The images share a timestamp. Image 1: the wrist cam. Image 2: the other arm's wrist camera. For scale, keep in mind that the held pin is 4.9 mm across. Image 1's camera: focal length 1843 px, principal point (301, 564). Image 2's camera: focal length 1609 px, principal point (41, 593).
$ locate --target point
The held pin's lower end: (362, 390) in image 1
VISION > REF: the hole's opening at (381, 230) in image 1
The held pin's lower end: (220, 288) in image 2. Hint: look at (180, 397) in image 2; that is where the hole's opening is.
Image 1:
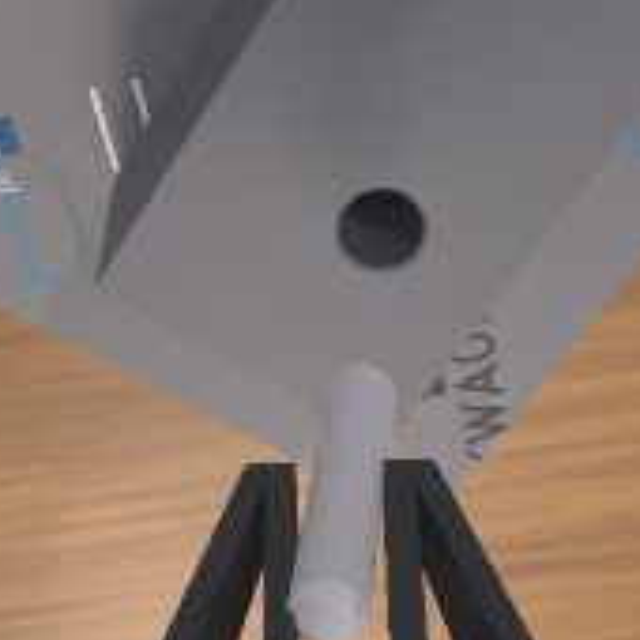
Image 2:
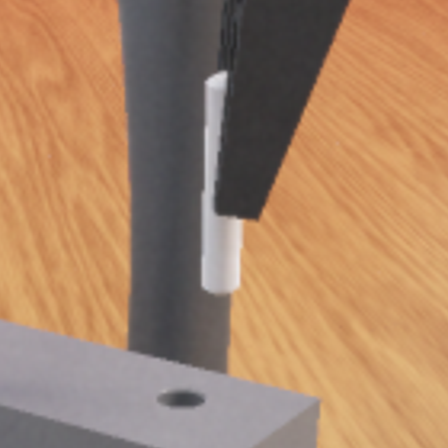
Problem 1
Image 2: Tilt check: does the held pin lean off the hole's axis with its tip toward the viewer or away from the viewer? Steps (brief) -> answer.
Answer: If it were straight, the held pin would be seen about 71° from end-on
It's seen about 65° from end-on
Its back end leans 71 - 65 = 6° toward the viewer, so its tip points away from the viewer
Answer: away

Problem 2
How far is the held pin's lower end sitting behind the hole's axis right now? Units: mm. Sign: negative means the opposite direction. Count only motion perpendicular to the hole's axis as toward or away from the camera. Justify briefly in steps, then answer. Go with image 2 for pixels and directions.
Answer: Image 2: tip at (220, 288), hole at (180, 397)
Image 1: tip at (362, 390), hole at (381, 230)
Let g be the gap along the axis, d the offset away from image 2's camera, and s the offset to the right in image 2
s ≈ 4.5 mm
In image 2 it looks 14.1 mm out along the axis: 0.93 g + 0.38 d = 14.1
In image 1 it looks -2.2 mm across the axis (right is positive): 0.99 d - 0.16 s = -2.2
Solving: g = 15.8 mm, d = -1.5 mm
Answer: -1.5

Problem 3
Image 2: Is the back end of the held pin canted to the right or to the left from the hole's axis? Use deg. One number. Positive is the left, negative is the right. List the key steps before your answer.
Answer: Tip at (220, 288)
10 mm back along its center line: (222, 215)
If it were straight, that would be at (224, 212)
The difference has a component of 2.1 px to the left
At about 7.93 px/mm, that's 2.1 / 7.93 = 0.3 mm
Its back end leans asin(0.3 / 10) = 2° that way, so its tip points to the right
Answer: +2
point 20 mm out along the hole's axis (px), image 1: (392, 365)
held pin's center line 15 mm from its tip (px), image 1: (344, 506)
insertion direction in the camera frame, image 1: [0.00, -0.59, 0.80]
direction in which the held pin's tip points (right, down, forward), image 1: [0.10, -0.56, 0.82]
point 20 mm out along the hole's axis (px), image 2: (187, 253)
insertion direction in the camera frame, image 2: [0.00, 0.87, 0.49]
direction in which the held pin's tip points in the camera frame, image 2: [0.03, 0.82, 0.58]
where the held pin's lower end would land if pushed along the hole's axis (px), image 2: (213, 403)
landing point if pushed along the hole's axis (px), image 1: (356, 283)

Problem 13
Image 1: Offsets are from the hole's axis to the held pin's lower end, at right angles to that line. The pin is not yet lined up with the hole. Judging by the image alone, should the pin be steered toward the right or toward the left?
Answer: Toward the right

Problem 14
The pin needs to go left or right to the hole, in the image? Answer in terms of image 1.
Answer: Right

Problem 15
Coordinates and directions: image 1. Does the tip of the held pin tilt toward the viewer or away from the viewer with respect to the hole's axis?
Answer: away

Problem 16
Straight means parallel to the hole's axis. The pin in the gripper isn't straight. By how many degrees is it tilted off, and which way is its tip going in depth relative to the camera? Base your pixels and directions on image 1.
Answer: 2°, tip away from the camera
